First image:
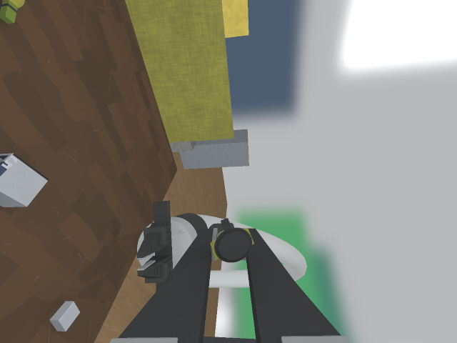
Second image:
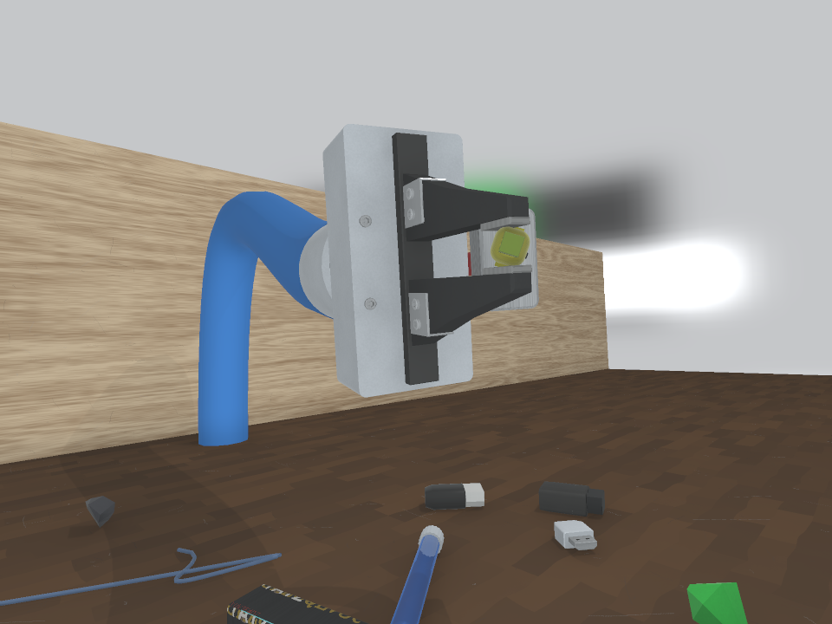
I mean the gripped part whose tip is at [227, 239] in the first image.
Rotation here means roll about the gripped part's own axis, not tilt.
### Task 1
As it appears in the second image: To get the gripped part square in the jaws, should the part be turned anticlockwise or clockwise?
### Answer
Anticlockwise
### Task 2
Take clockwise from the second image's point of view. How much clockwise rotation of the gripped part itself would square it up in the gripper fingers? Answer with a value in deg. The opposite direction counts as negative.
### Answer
-21
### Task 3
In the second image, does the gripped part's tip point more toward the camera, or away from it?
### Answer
Toward
